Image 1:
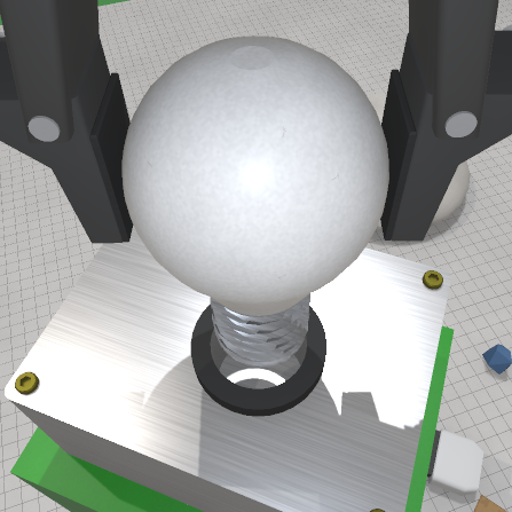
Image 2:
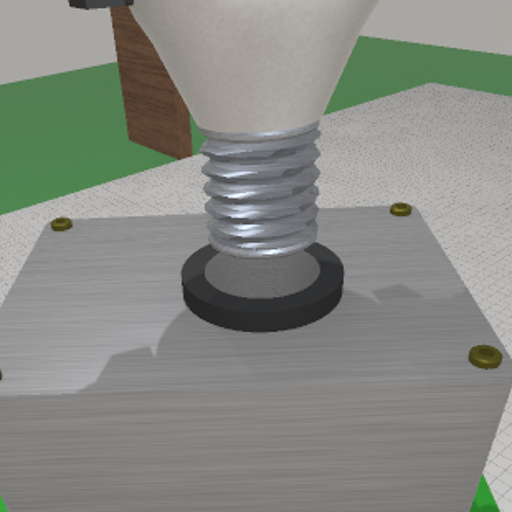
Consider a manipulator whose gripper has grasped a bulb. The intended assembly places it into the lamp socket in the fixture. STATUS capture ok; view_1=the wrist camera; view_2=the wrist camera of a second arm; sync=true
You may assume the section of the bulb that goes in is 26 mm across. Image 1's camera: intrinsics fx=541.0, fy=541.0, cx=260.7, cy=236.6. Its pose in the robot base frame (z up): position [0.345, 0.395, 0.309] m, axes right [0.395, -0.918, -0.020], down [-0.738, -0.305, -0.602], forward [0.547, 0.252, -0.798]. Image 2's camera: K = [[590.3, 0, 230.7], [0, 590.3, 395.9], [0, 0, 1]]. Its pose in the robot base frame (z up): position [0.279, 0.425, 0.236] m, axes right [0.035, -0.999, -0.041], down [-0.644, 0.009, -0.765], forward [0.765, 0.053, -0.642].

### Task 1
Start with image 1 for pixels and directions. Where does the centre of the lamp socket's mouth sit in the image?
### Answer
(258, 342)
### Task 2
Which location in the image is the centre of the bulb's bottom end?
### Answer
(261, 326)
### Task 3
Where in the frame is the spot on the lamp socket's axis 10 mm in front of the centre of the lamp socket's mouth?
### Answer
(257, 325)
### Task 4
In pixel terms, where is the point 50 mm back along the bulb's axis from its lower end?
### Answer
(256, 198)
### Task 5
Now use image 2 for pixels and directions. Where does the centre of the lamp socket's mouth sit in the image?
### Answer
(261, 268)
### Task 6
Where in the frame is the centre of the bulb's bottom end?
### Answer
(262, 238)
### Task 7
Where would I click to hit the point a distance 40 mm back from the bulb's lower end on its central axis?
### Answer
(256, 39)
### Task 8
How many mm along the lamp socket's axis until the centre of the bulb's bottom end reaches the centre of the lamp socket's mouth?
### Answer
6.9 mm
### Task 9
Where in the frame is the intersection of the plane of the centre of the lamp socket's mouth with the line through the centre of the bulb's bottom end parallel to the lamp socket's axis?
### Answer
(263, 265)
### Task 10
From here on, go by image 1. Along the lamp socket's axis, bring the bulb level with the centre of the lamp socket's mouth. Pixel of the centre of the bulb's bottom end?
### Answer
(261, 338)
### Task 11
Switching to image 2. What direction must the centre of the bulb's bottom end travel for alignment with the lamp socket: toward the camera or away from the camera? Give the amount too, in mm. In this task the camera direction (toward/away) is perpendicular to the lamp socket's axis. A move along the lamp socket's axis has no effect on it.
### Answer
Toward, 1.5 mm
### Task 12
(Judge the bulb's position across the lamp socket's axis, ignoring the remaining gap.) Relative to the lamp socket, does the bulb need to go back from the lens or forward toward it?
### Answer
Forward toward the lens, 1.5 mm.
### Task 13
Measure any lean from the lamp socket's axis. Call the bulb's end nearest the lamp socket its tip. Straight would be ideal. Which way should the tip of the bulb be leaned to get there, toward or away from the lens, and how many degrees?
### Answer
Away from the lens, 4°
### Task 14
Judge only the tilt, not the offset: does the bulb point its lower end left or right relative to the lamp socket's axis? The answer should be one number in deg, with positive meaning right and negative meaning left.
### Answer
+1
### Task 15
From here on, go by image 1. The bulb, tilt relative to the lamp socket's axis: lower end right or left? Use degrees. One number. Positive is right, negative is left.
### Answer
0
